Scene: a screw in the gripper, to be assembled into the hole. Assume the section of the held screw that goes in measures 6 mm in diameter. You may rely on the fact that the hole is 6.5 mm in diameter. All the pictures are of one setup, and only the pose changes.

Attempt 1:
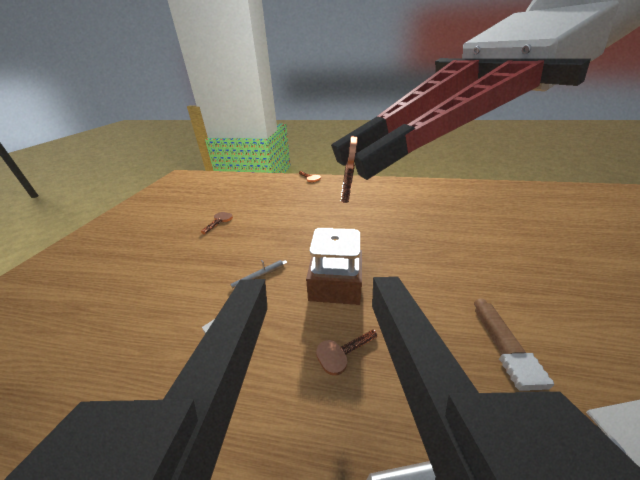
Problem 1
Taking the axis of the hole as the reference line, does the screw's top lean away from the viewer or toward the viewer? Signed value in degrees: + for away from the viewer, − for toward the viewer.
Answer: -5
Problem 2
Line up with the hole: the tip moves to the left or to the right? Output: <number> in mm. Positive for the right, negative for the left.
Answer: -6.6
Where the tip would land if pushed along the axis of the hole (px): (343, 235)

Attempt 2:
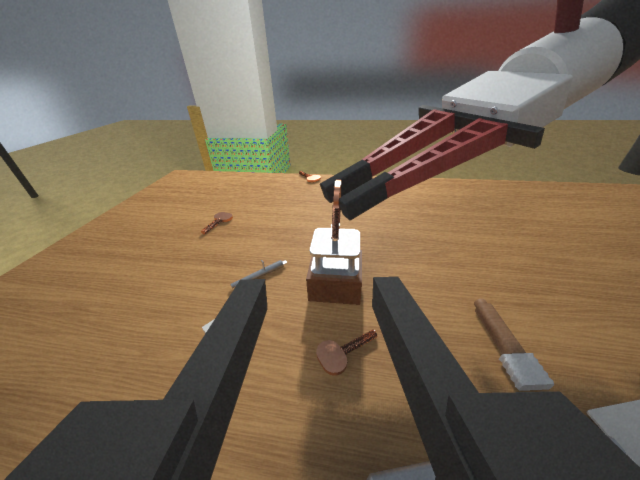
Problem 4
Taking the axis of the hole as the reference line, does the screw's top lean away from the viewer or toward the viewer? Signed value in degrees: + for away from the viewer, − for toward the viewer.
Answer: 1
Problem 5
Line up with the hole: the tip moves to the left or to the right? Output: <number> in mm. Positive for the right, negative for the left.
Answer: 0.0
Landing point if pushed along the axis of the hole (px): (335, 238)

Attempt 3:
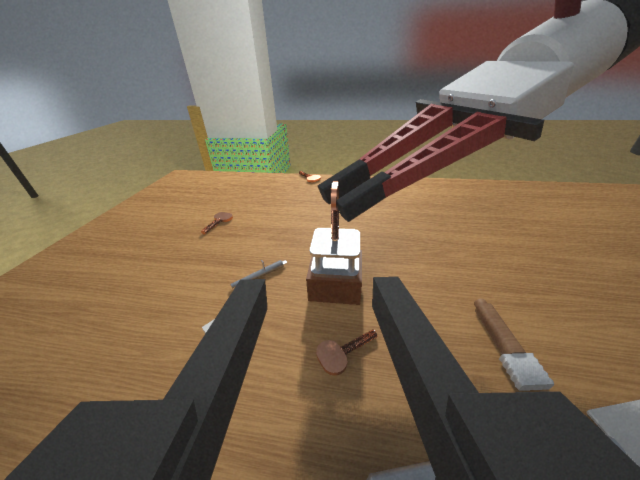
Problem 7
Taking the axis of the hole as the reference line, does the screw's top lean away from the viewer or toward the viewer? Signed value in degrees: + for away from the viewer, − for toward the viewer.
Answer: 0
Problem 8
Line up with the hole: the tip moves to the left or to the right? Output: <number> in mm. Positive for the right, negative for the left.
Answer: 0.0
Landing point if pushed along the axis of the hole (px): (335, 238)

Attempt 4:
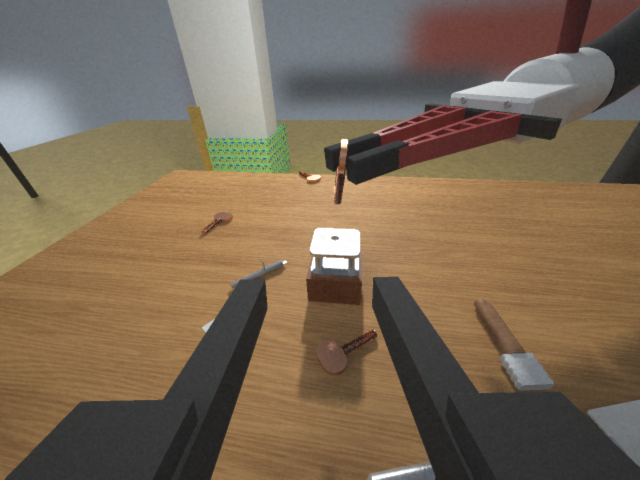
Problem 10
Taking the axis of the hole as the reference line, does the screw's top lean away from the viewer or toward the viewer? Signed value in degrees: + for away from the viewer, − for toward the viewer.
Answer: -12
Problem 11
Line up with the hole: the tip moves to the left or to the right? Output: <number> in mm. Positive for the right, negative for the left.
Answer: -1.4
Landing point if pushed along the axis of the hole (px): (336, 237)

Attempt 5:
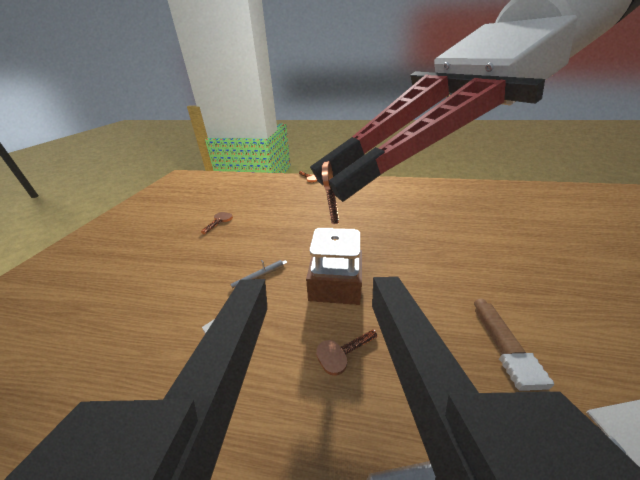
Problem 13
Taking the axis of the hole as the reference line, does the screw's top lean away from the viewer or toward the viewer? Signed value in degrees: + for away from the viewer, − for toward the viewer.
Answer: 6
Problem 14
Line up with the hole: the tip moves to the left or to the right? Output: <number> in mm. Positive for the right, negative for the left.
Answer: -0.2
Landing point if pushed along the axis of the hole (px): (335, 238)

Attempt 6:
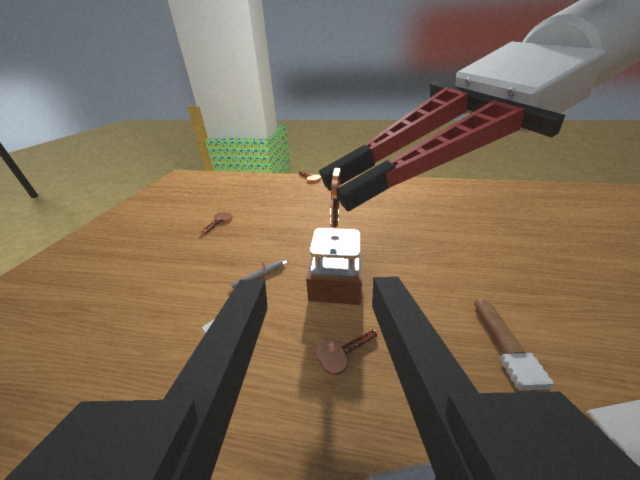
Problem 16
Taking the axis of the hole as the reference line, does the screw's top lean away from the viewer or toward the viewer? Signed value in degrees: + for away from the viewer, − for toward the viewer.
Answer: -5
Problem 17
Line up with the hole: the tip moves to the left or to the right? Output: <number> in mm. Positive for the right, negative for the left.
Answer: 0.8
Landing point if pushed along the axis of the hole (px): (333, 236)

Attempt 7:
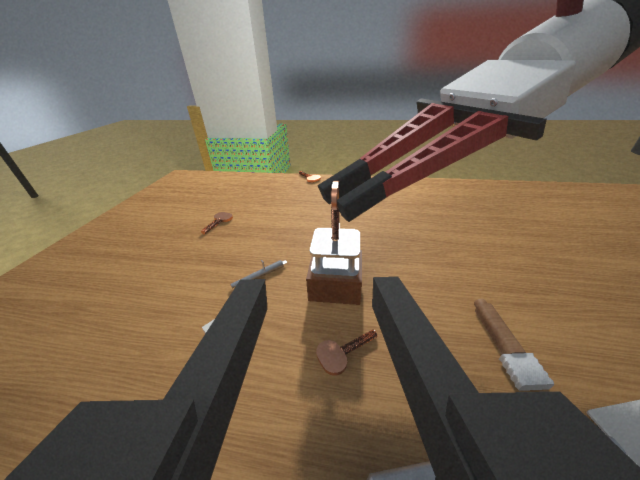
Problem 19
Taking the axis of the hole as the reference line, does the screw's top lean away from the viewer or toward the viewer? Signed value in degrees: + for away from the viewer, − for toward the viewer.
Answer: 0
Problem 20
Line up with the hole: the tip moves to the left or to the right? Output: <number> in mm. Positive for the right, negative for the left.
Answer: -0.2
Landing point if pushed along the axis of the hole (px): (335, 238)

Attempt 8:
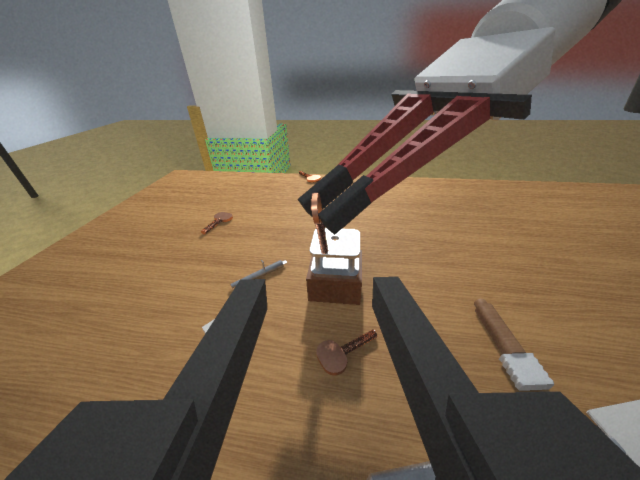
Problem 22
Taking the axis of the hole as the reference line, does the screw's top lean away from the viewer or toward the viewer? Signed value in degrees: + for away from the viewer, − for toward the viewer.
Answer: 0
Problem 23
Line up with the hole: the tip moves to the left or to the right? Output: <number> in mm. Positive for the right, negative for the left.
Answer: 7.5
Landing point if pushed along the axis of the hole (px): (324, 252)
